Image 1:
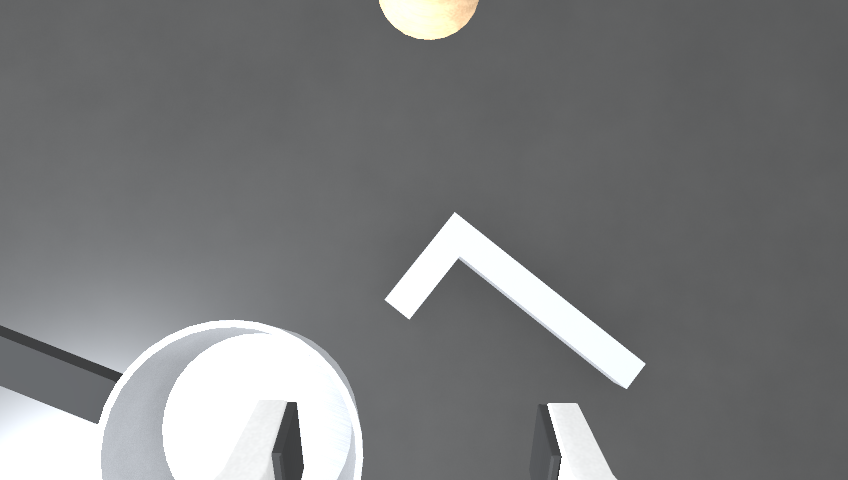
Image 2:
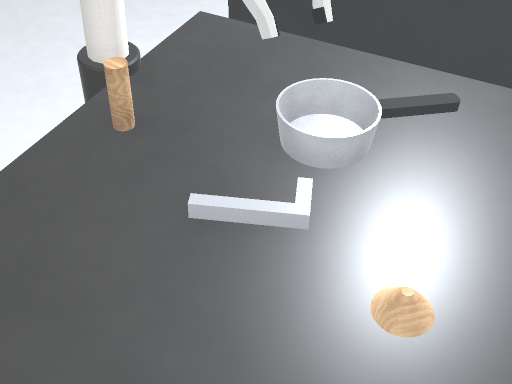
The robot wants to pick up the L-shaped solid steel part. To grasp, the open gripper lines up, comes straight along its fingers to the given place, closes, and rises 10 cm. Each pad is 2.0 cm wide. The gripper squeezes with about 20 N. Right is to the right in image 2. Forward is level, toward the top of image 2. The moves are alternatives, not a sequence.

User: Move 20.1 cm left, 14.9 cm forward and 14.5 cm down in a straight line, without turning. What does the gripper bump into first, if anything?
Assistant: The cylinder

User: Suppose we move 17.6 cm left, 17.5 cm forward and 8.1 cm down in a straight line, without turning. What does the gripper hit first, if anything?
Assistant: Nothing

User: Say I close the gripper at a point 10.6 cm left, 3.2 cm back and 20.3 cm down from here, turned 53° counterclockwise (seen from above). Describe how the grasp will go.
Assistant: A finger hits the table on the way in.

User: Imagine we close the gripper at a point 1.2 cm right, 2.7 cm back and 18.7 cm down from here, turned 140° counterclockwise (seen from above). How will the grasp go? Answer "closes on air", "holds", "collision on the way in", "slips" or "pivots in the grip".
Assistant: holds

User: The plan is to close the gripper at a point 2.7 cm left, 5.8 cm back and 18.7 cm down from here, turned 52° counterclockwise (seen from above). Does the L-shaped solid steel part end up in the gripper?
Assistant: Yes.

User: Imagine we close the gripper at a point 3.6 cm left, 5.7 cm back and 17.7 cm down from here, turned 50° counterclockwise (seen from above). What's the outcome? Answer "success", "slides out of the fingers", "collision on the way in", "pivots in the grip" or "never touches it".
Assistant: success

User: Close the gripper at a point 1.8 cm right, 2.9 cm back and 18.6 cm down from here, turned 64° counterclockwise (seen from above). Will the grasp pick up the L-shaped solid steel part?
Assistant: No.

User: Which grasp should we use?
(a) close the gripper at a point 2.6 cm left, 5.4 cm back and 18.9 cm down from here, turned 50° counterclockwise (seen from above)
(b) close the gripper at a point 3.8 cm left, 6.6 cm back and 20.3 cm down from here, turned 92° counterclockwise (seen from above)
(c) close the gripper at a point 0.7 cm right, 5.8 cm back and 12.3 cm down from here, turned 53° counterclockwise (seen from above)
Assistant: (a)

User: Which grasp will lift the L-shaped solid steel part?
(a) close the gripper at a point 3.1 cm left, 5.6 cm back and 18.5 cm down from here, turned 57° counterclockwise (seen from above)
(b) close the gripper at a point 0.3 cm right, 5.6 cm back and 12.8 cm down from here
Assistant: (a)
